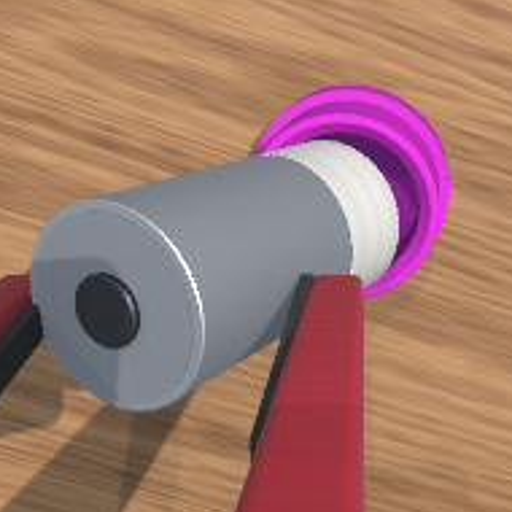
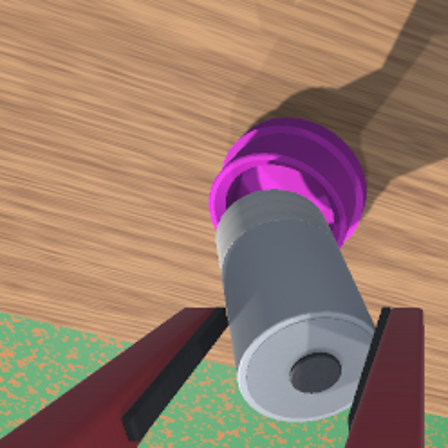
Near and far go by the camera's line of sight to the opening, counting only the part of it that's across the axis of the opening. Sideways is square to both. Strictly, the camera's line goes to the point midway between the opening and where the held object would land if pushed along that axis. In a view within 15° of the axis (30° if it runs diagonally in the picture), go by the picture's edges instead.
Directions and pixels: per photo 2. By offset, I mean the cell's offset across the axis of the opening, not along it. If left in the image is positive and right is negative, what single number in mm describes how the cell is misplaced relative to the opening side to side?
-1.6 mm
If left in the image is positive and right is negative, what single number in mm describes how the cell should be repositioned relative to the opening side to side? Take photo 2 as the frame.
+1.6 mm
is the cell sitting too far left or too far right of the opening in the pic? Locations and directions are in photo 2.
too far right
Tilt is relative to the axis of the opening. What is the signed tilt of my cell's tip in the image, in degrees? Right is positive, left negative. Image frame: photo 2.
-20°
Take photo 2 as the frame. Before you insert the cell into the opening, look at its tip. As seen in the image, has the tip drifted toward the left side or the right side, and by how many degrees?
The left side, 20 degrees
